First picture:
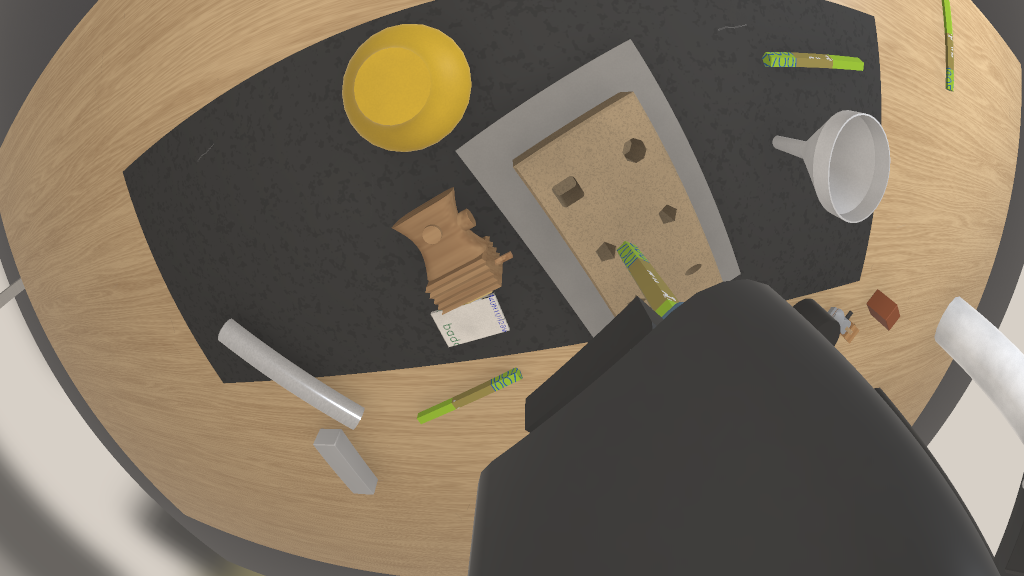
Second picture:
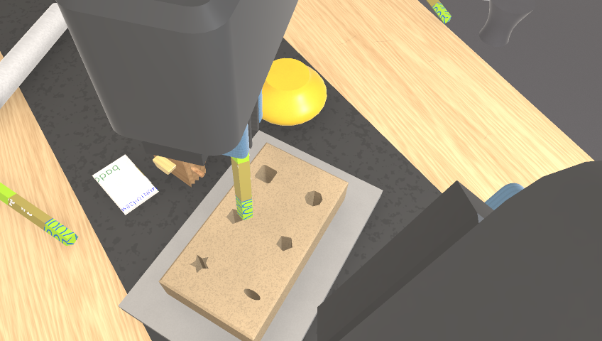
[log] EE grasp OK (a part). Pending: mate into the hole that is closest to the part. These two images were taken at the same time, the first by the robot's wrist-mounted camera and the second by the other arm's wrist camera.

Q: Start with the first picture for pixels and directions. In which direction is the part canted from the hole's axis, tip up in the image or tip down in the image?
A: down

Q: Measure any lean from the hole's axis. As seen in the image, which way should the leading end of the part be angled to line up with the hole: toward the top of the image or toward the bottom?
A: top

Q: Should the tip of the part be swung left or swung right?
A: It should be swung left.

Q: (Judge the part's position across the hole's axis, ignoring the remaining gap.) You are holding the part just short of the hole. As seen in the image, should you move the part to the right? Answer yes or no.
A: No

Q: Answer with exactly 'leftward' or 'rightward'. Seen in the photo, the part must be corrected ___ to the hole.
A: leftward

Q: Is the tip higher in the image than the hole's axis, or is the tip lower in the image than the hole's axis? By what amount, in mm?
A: 5 mm higher

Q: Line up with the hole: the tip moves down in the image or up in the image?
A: down
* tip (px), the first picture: (626, 250)
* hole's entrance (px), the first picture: (606, 252)
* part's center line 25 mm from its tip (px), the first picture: (643, 274)
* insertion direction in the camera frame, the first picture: [0.00, -0.48, 0.88]
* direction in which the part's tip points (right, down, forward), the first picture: [0.03, -0.44, 0.90]
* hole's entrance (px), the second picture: (235, 215)
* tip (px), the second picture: (245, 213)
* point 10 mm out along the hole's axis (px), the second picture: (233, 207)
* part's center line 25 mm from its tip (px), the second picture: (243, 189)
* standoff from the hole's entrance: 10 mm
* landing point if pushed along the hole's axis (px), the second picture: (247, 221)
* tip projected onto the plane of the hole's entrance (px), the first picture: (620, 242)
